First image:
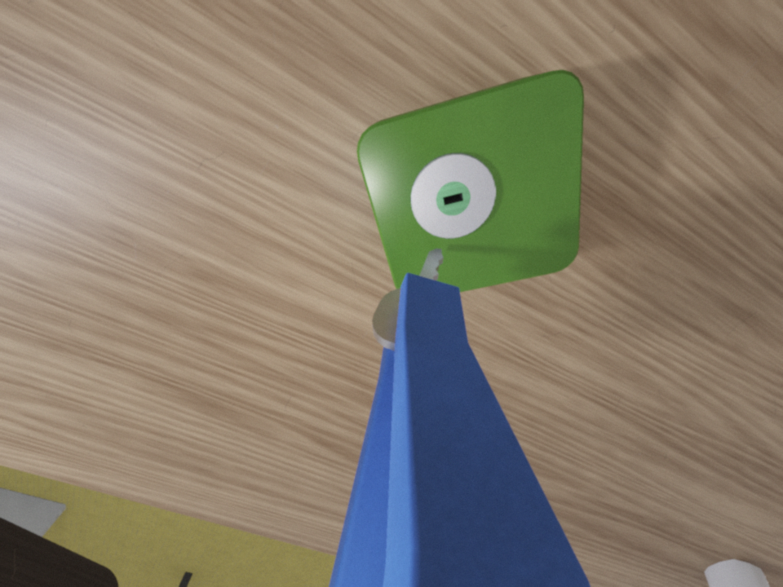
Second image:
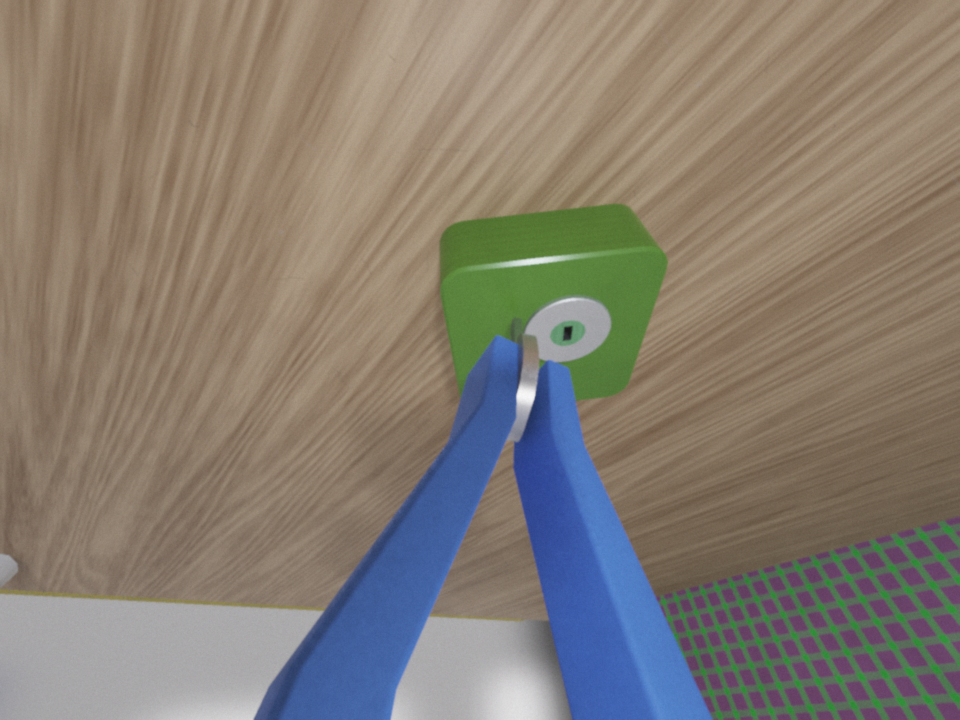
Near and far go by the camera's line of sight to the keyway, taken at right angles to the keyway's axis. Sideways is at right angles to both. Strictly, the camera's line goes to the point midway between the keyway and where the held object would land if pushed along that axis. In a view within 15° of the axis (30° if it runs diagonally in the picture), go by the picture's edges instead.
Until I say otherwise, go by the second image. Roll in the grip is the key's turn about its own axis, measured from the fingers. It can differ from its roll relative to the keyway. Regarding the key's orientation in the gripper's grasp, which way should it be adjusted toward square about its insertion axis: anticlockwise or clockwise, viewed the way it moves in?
Clockwise
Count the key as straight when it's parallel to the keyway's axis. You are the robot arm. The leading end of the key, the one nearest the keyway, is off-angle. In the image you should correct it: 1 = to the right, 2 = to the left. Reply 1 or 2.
2
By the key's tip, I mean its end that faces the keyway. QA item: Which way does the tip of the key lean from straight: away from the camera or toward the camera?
The tip leans 20° away from the camera.
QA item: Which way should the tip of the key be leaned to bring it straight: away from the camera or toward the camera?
The tip should be leaned 20° toward the camera.
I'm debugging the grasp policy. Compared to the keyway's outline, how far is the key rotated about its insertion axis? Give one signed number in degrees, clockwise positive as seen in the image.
15°
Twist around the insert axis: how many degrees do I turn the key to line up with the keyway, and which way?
15°, counterclockwise
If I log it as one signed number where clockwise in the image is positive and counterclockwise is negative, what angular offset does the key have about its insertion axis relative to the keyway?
15°
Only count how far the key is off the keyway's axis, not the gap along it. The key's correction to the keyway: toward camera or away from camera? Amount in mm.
Away from camera, 13.1 mm.
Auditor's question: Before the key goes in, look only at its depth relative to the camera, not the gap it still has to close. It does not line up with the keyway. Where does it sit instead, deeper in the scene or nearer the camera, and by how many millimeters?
Nearer the camera, 13.1 mm
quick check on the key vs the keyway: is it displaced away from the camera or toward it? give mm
toward the camera, 13.1 mm
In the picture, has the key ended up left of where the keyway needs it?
Yes
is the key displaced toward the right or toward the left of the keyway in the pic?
toward the left
